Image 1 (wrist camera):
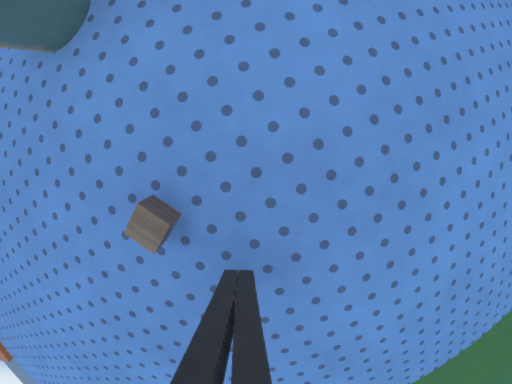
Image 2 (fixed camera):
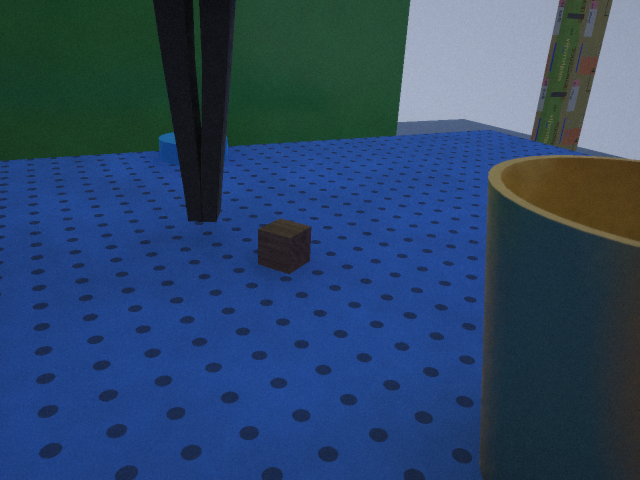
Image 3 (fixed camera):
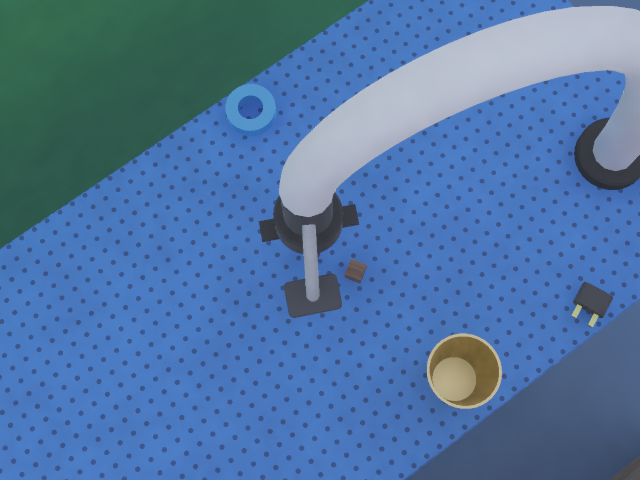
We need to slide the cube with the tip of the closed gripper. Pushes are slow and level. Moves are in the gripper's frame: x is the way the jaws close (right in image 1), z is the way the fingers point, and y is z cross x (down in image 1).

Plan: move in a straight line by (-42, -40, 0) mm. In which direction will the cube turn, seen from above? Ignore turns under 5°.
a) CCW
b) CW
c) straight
a
